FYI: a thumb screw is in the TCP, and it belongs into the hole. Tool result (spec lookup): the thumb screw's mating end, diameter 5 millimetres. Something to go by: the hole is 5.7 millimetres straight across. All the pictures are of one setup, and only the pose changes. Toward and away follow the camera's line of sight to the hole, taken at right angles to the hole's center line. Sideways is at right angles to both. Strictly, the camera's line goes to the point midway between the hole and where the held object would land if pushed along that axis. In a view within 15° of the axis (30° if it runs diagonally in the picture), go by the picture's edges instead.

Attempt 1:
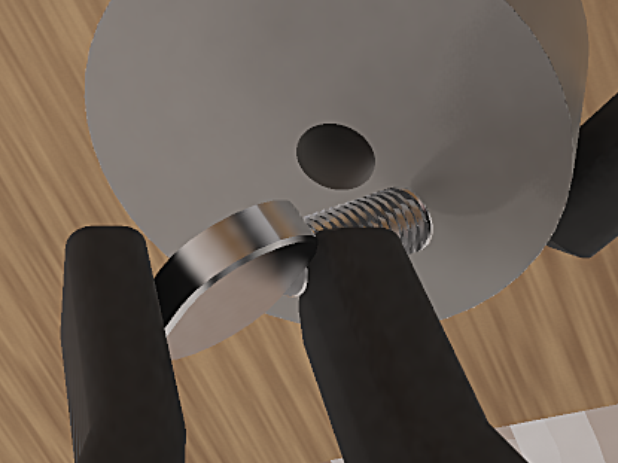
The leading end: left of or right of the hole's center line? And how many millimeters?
right, 6.1 mm
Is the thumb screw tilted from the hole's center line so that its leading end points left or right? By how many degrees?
right, 34°

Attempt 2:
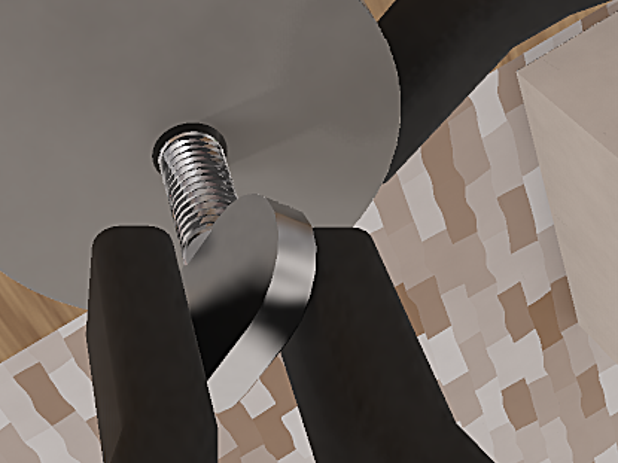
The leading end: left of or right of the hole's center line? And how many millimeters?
0.0 mm
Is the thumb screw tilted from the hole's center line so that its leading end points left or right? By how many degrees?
0°
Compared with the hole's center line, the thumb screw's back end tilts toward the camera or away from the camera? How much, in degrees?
0°

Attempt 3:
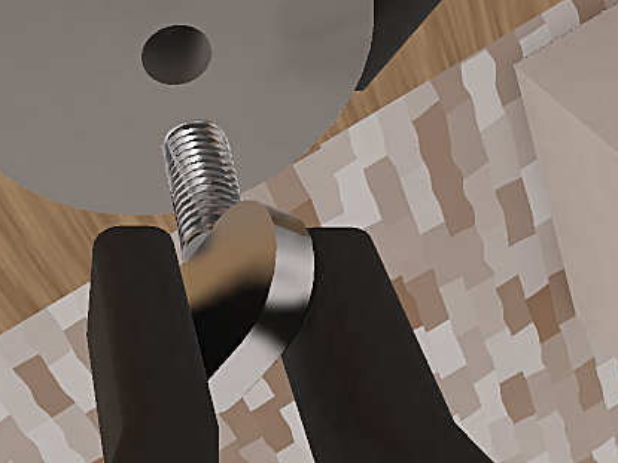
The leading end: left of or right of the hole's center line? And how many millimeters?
left, 0.6 mm
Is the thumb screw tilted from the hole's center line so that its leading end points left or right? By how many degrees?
right, 3°
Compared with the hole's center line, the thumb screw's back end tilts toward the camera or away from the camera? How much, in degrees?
away, 5°

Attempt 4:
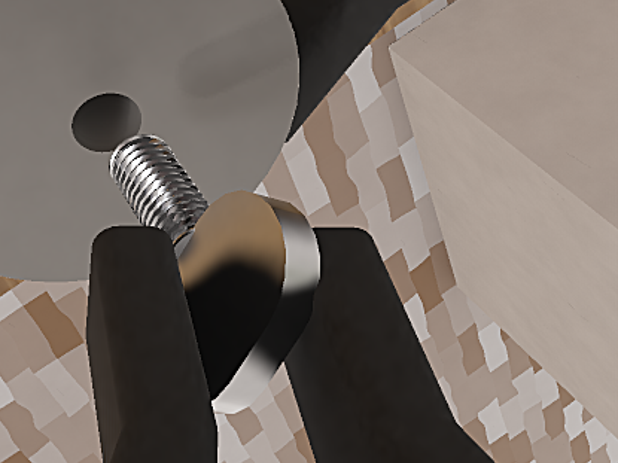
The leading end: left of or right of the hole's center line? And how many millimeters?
right, 1.3 mm
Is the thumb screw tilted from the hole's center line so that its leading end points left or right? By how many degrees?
left, 7°

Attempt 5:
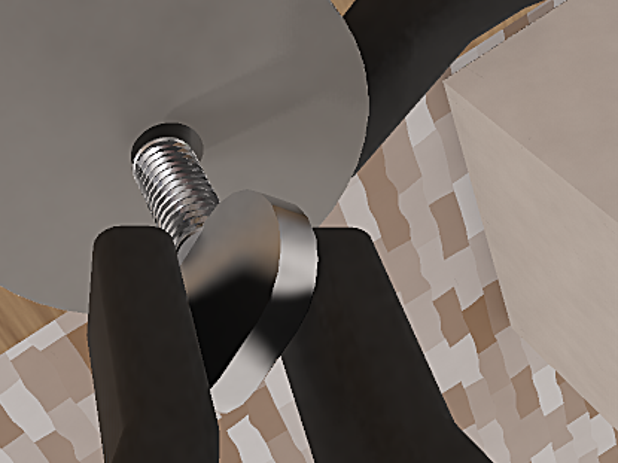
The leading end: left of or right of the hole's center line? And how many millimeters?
left, 0.6 mm
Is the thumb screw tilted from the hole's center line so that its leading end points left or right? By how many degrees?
left, 4°

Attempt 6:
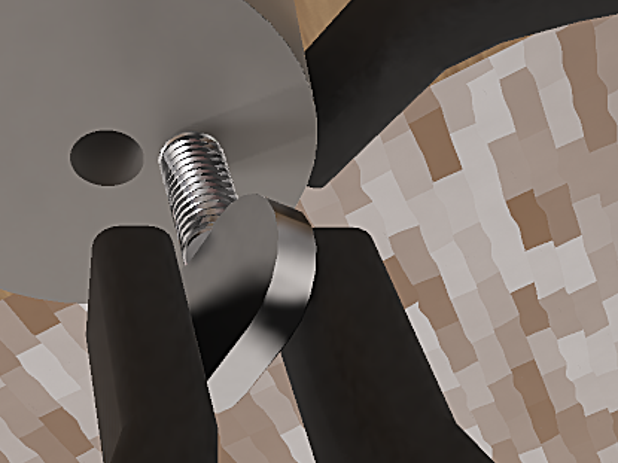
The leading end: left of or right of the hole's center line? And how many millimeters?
right, 6.4 mm
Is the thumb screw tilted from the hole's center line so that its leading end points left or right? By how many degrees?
left, 7°
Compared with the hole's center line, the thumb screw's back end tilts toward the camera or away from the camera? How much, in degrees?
toward, 5°

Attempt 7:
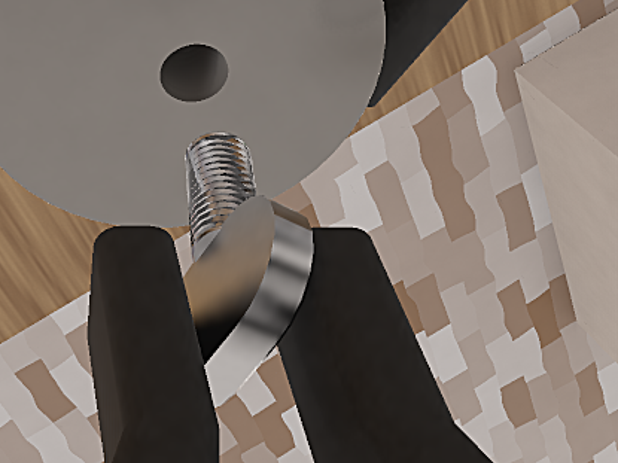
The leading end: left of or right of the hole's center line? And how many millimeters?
left, 0.2 mm
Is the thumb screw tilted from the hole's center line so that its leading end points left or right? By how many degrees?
right, 7°

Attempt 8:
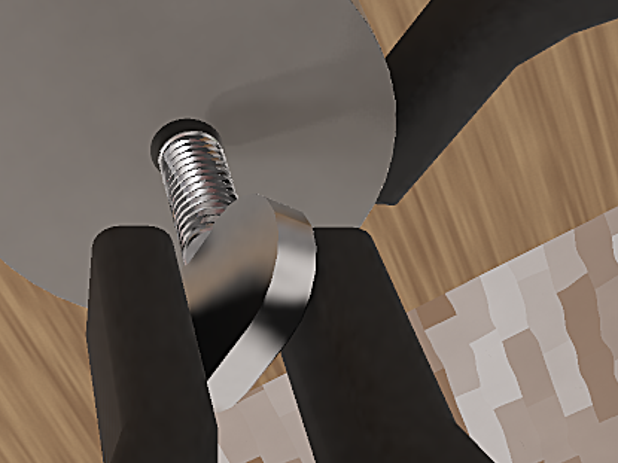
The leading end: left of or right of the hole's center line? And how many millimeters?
right, 0.2 mm
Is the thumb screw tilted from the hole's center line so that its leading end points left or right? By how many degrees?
left, 5°
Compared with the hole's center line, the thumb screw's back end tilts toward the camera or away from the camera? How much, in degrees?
away, 7°
